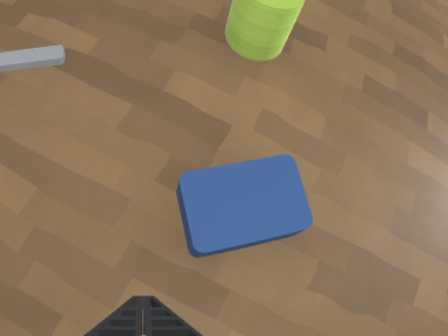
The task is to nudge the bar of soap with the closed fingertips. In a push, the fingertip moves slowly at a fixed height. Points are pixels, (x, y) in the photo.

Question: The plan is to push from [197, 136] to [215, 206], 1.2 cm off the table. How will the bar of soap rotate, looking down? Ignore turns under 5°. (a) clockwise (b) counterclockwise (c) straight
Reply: b
